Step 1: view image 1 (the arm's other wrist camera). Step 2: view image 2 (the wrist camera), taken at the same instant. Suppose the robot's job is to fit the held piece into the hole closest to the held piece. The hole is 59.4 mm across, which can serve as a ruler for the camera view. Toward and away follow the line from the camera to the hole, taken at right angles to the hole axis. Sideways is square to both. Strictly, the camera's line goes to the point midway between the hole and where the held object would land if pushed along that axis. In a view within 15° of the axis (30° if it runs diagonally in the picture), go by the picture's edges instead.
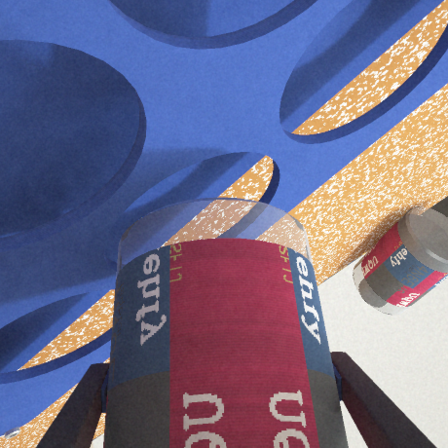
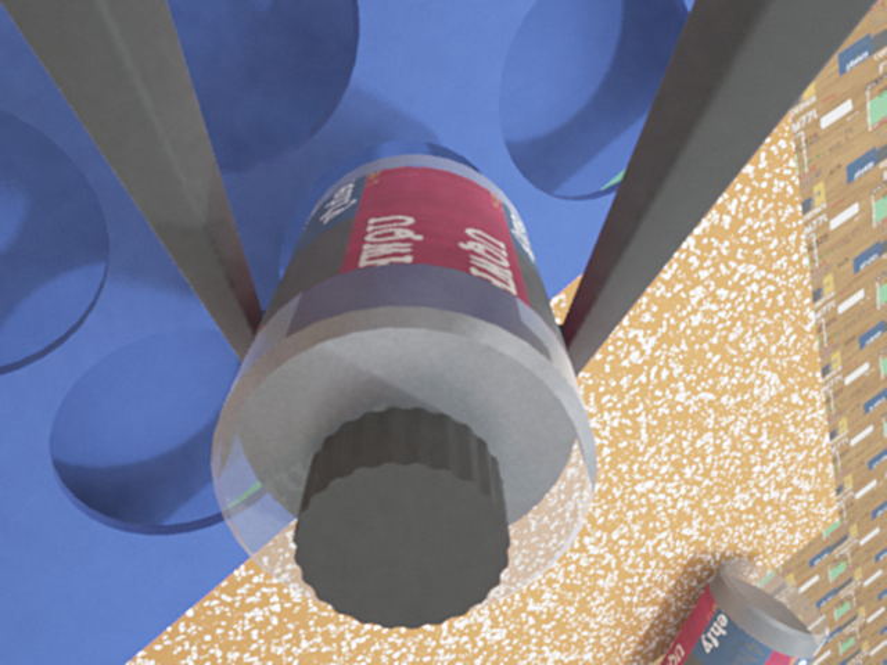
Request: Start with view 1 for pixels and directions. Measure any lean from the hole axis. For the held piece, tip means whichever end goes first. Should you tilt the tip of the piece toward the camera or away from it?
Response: toward

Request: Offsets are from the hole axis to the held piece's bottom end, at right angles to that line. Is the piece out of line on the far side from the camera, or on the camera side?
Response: On the camera side, 2.5 mm.

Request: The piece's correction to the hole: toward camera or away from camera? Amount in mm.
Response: Away from camera, 2.5 mm.

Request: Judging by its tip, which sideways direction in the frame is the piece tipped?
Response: Right

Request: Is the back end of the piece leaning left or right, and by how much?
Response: Left, 23°

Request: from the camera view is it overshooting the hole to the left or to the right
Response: to the right

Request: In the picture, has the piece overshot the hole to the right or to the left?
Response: It has overshot to the right.

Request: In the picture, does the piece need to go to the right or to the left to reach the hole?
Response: It needs to go to the left.
